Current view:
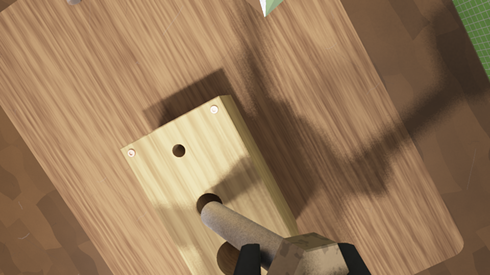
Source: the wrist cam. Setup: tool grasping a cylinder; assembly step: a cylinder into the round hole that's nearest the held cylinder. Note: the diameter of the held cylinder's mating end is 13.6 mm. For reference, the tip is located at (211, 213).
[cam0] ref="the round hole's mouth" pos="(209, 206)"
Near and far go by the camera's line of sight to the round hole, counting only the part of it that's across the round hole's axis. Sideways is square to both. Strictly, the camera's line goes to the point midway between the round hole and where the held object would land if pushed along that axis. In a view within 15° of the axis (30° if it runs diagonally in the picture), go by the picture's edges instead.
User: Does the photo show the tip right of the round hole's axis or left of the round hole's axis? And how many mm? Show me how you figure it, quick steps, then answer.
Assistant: Tip at (211, 213), round hole at (209, 206)
Gap along the axis ≈ 12.4 mm
Pushed straight in, it lands at (214, 205)
Its miss has a component of 4.6 px right
Scale that way ≈ 1.74 px/mm
Offset = 4.6 / 1.74 = 2.6 mm
=> Right, 2.6 mm

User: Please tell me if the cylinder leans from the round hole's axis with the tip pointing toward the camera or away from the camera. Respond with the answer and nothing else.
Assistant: Away

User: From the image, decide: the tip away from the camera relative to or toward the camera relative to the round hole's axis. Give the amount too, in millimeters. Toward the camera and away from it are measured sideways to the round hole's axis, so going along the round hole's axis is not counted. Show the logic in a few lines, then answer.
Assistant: Tip at (211, 213), round hole at (209, 206)
Gap along the axis ≈ 12.4 mm
Pushed straight in, it lands at (214, 205)
Its miss has a component of 3.2 px toward the camera
Scale that way ≈ 1.64 px/mm
Offset = 3.2 / 1.64 = 2.0 mm
=> Toward, 2.0 mm

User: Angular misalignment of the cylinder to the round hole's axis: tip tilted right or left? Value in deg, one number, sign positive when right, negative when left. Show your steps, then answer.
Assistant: Tip at (211, 213)
50 mm back along its center line: (263, 246)
If it were straight, that would be at (190, 263)
The difference has a component of 61.1 px right
At about 2.56 px/mm, that's 61.1 / 2.56 = 23.9 mm
Its rear end leans asin(23.9 / 50) = 29° that way, so its tip points left
=> -29
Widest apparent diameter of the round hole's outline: 27 px
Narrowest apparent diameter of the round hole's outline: 25 px
